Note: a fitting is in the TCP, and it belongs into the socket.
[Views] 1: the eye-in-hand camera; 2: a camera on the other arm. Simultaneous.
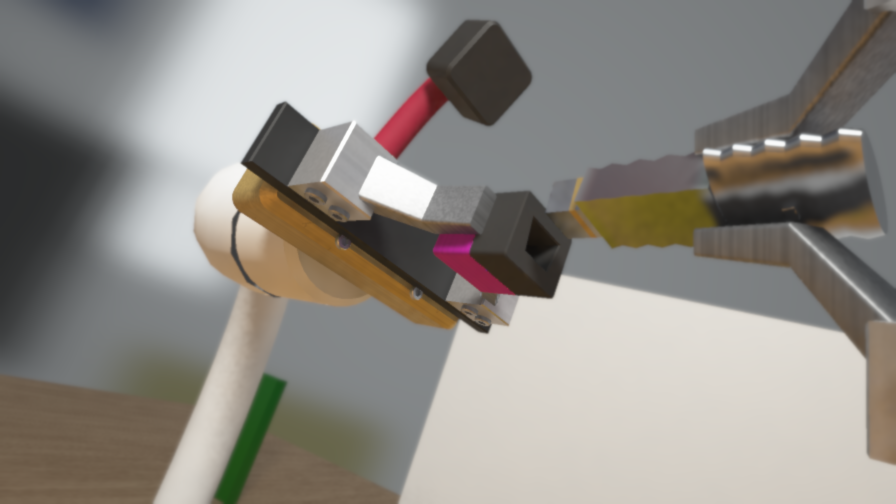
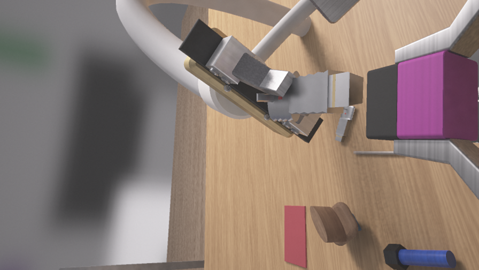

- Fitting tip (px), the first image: (561, 212)
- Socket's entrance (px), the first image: (542, 246)
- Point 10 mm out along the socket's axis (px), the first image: (578, 247)
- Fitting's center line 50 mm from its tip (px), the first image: (824, 189)
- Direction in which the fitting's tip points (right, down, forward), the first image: [-0.66, 0.01, 0.75]
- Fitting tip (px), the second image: (356, 89)
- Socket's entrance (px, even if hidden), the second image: (383, 107)
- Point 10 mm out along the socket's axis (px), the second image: (359, 110)
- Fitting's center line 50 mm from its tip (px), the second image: (279, 98)
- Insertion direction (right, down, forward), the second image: [0.45, -0.02, -0.89]
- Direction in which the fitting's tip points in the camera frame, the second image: [0.45, 0.05, -0.89]
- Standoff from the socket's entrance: 7.4 mm
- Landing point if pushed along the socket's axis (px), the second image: (373, 86)
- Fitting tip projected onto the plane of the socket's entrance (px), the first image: (534, 213)
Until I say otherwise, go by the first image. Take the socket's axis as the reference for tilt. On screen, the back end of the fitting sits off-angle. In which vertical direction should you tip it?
Down
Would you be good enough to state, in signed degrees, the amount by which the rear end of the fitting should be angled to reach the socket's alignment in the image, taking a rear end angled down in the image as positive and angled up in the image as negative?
+2°
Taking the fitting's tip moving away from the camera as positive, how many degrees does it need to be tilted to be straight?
-4°
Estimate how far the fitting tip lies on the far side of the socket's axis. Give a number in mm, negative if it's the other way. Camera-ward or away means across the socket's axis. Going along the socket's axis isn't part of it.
-3.1
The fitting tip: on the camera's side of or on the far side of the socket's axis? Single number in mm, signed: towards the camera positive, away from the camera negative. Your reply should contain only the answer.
3.1
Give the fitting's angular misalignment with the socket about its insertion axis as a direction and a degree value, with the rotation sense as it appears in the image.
clockwise 4 deg
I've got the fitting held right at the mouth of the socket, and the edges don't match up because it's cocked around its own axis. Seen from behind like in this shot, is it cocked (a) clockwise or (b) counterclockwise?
a
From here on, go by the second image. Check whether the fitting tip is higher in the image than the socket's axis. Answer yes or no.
Yes
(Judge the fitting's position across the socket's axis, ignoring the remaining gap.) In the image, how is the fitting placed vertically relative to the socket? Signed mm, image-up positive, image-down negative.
+7.9 mm
